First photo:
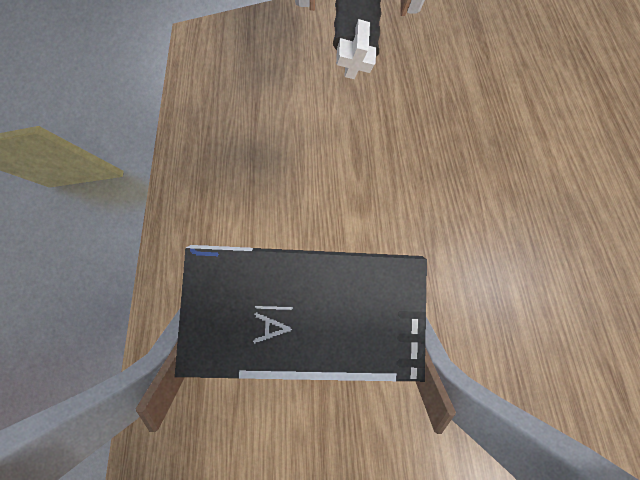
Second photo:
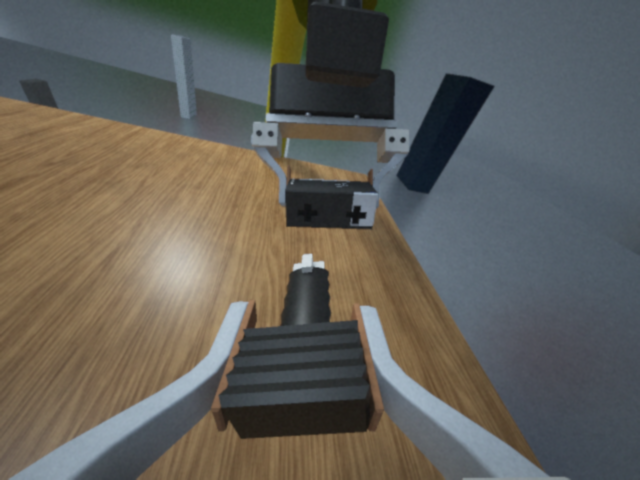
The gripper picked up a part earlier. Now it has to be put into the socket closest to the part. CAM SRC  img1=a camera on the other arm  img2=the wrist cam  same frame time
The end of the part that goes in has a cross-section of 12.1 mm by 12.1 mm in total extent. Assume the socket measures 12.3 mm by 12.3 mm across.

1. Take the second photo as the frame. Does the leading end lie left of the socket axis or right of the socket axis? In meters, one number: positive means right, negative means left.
0.0029
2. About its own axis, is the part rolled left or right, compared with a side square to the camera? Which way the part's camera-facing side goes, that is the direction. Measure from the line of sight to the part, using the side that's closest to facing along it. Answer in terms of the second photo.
Left
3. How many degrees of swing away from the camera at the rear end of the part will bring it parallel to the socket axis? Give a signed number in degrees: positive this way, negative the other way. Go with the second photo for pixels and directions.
0.1
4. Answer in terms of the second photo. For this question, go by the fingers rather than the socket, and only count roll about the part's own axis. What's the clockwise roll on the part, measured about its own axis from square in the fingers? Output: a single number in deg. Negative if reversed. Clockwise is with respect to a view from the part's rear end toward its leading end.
-10.6
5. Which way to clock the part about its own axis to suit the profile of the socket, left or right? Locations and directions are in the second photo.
Right
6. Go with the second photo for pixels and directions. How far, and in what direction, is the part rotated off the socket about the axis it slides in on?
8.9 degrees counterclockwise
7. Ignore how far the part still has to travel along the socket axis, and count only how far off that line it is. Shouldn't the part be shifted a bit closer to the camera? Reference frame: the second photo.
No
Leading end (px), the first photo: (355, 64)
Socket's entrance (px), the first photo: (356, 252)
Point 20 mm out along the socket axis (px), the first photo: (359, 190)
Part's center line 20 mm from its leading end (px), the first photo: (358, 7)
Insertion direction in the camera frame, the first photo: [-0.05, 1.00, -0.06]
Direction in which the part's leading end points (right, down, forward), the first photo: [-0.06, 1.00, -0.06]
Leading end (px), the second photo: (309, 266)
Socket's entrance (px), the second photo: (307, 213)
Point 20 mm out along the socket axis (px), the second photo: (306, 226)
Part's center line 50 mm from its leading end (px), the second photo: (299, 403)
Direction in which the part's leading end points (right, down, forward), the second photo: [0.00, -0.47, 0.88]
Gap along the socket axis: 0.0604 m
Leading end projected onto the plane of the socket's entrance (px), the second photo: (312, 211)
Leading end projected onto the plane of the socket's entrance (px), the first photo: (348, 252)
